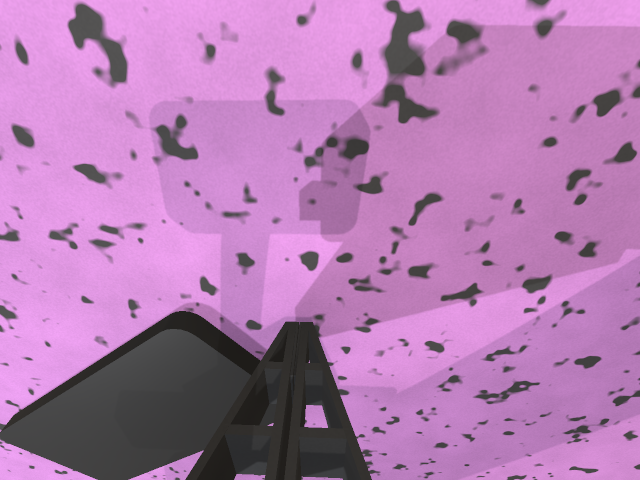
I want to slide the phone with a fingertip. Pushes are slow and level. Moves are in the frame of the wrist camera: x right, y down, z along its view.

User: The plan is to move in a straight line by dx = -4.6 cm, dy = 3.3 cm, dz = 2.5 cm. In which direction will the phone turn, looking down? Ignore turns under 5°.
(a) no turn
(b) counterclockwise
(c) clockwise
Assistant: a
